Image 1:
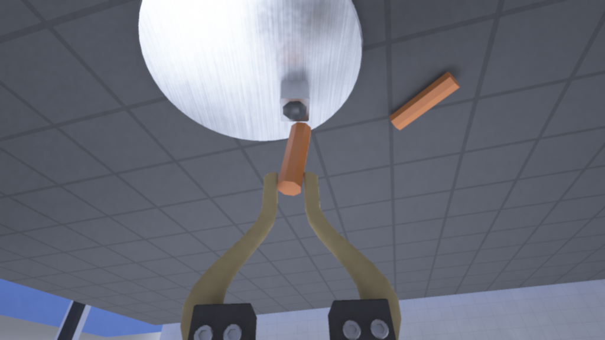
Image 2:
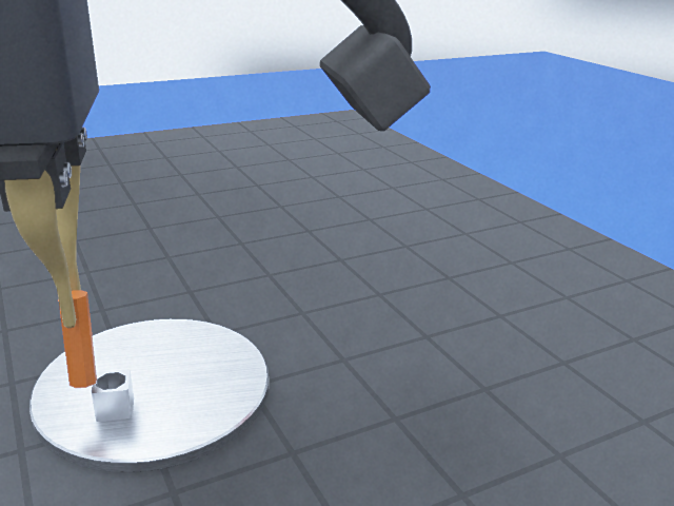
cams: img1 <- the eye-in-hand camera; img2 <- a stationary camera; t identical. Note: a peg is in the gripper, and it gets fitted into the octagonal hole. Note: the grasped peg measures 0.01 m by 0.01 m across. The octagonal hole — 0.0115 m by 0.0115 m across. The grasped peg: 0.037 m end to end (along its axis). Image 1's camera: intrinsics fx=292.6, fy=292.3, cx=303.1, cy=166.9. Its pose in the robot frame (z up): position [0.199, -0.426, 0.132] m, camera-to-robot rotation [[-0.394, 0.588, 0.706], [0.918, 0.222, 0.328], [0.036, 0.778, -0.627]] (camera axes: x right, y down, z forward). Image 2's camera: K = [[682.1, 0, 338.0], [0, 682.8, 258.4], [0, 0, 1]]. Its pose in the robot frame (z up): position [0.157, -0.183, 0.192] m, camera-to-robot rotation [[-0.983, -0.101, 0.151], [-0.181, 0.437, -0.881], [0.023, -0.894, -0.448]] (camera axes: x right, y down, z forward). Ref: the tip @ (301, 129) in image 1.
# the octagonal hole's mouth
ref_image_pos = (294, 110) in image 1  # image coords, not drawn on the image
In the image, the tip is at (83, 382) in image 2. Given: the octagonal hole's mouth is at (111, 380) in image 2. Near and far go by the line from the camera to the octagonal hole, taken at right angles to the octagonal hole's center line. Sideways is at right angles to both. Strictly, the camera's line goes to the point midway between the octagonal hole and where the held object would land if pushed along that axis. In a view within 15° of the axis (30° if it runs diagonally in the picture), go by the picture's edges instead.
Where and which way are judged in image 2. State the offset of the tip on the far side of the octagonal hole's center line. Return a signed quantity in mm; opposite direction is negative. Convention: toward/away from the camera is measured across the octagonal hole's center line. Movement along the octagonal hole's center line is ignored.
-1.2
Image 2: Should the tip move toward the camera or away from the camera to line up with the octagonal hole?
away
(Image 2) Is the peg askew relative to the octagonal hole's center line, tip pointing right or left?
left
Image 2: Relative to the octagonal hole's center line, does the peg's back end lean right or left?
right
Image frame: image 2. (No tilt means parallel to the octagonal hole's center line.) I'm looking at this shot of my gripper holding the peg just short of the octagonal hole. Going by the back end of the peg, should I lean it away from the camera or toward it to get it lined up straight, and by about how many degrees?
Toward the camera, 9°
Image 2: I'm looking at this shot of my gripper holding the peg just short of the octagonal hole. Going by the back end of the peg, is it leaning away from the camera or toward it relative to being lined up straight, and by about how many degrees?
Away from the camera, 9°
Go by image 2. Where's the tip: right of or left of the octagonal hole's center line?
left
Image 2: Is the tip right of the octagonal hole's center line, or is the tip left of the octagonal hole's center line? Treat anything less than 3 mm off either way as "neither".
left
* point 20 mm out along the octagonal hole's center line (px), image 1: (295, 140)
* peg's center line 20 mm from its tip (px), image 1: (295, 158)
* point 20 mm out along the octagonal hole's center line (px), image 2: (104, 339)
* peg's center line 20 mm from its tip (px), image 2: (77, 335)
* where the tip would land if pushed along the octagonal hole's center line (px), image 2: (84, 388)
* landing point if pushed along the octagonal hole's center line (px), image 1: (301, 125)
